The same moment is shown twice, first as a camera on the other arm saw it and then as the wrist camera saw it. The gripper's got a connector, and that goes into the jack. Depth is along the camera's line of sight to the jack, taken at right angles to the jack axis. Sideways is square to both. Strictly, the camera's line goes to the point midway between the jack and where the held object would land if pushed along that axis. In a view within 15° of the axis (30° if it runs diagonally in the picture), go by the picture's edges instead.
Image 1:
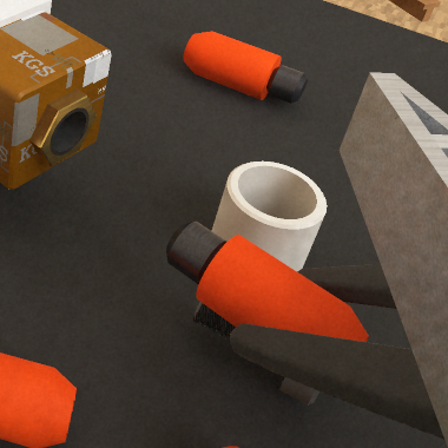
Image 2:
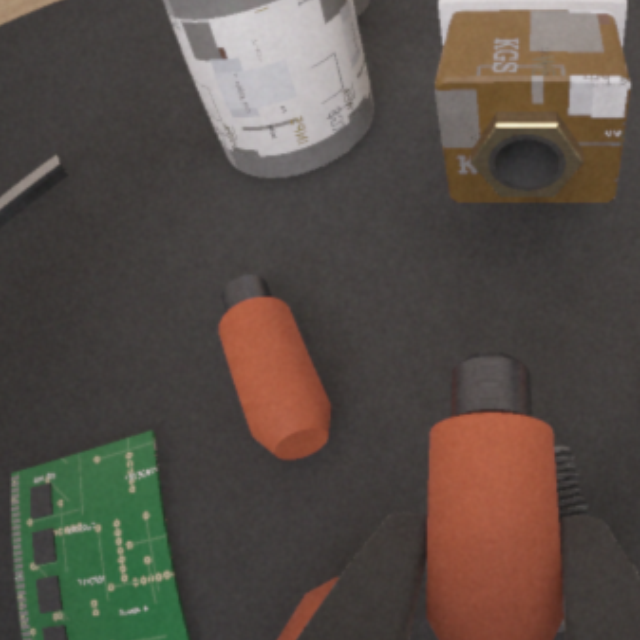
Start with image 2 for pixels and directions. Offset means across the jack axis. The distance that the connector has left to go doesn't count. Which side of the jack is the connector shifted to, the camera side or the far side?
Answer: The far side, 4.5 mm.
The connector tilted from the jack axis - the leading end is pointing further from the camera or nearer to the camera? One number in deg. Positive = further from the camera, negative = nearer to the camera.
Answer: -0.3
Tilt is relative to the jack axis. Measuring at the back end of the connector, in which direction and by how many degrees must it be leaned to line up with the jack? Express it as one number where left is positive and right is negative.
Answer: +2.6°
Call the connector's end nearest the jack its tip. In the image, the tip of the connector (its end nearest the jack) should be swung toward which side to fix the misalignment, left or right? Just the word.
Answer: right
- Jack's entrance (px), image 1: x=69, y=131
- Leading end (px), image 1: x=177, y=238
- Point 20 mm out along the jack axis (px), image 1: x=116, y=164
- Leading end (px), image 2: x=491, y=364
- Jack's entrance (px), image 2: x=527, y=163
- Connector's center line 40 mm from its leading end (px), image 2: x=494, y=585
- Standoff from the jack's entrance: 48.9 mm
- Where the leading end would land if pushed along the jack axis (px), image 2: x=500, y=176
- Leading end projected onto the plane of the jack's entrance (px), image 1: x=54, y=149
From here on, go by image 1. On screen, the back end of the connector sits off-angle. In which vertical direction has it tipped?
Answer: Up
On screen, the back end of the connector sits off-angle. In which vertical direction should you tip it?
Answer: Down
